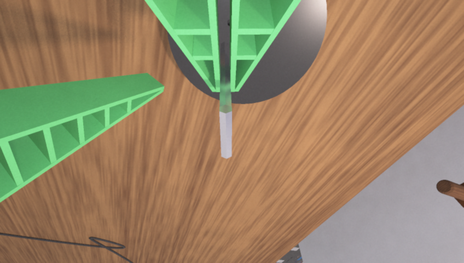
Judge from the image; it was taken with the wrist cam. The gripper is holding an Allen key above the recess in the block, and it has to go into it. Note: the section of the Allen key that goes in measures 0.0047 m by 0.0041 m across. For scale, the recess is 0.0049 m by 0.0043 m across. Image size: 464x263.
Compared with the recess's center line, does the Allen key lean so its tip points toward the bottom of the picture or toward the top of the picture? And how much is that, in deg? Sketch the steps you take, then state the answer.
Tip at [224, 45]
50 mm back along its center line: [225, 102]
If it were straight, that would be at [225, 95]
The difference has a component of 6.5 px toward the bottom of the picture
At about 2.45 px/mm, that's 6.5 / 2.45 = 2.7 mm
Its back end leans asin(2.7 / 50) = 3° that way, so its tip points toward the top of the picture
Final answer: Up, 3°

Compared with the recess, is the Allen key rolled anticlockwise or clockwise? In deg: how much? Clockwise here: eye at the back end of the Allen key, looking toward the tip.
Hard to tell from this view: somewhere between 4° clockwise and 29° anticlockwise. A closer look or another angle would help.
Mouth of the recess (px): [231, 23]
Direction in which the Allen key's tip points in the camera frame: [-0.03, -0.69, 0.73]

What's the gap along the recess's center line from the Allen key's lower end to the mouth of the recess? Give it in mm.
Unclear when looking along the axis: roughly 25 to 42 mm. A side view would settle it.
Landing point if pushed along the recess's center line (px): [224, 25]
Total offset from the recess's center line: 4.7 mm
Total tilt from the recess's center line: 3°
